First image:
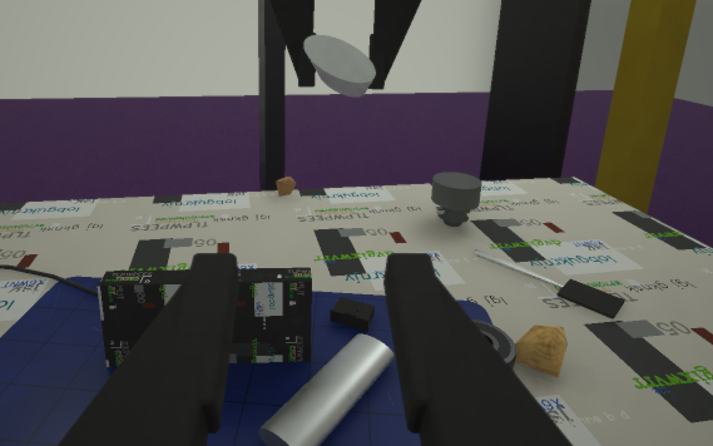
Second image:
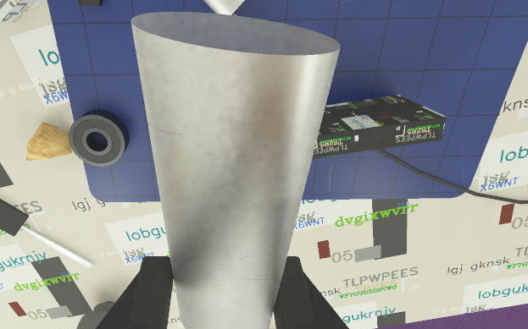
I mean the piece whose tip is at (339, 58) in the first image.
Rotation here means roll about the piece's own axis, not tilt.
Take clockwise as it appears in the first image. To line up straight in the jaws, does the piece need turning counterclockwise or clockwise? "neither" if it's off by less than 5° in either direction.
Counterclockwise
